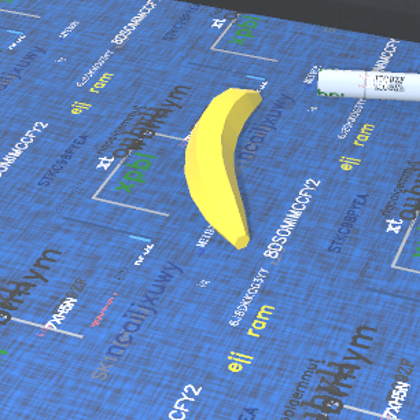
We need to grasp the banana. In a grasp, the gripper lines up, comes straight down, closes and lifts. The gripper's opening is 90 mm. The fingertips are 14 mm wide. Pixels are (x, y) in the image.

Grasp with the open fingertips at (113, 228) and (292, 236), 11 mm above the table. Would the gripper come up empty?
Yes.
